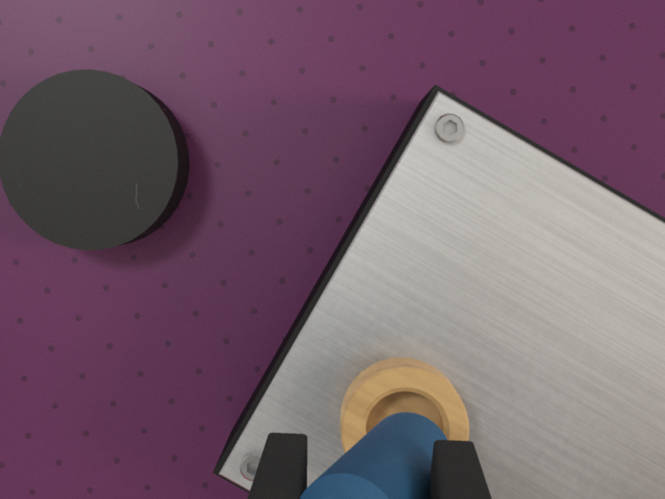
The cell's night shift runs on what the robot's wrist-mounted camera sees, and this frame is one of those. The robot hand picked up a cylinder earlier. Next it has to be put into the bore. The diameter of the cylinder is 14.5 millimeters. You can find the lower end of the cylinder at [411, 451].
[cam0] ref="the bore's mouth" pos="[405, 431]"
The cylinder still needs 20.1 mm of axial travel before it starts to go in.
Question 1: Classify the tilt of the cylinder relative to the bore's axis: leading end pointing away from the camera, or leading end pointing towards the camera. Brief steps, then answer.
Leading end at [411, 451]
20 mm back along its center line: [379, 490]
If it were straight, that would be at [424, 497]
The difference has a component of 15.6 px towards the camera
At about 6.74 px/mm, that's 15.6 / 6.74 = 2.3 mm
Its tail end leans asin(2.3 / 20) = 7° that way, so its leading end points away from the camera
Answer: Away
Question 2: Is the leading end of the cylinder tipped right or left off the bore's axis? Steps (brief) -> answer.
Leading end at [411, 451]
20 mm back along its center line: [379, 490]
If it were straight, that would be at [424, 497]
The difference has a component of 42.2 px left
At about 6.9 px/mm, that's 42.2 / 6.9 = 6.1 mm
Its tail end leans asin(6.1 / 20) = 18° that way, so its leading end points right
Answer: Right
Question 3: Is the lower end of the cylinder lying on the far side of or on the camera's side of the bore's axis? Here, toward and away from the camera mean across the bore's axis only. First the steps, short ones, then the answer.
Leading end at [411, 451], bore at [405, 431]
Gap along the axis ≈ 20.1 mm
Pushed straight in, it lands at [401, 417]
Its miss has a component of 13.8 px towards the camera
Scale that way ≈ 5.04 px/mm
Offset = 13.8 / 5.04 = 2.7 mm
Answer: Camera's side
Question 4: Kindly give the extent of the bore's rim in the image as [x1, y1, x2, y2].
[366, 393, 444, 469]
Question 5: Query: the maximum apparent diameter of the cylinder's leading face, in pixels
63 px
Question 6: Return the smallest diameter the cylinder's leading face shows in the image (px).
57 px
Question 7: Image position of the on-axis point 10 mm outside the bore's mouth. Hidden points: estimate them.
[409, 447]
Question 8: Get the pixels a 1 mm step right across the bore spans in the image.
5.1
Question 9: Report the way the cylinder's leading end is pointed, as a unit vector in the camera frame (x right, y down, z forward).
[0.33, -0.04, 0.94]
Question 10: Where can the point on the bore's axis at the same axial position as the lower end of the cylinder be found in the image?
[415, 467]
